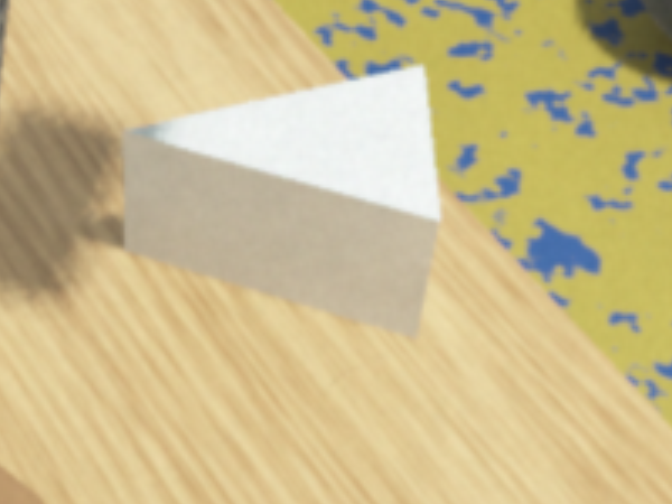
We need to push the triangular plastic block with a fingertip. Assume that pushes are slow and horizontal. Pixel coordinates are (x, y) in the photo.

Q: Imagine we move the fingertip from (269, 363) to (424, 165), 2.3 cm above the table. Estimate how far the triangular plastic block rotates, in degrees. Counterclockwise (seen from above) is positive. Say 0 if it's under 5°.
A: 57
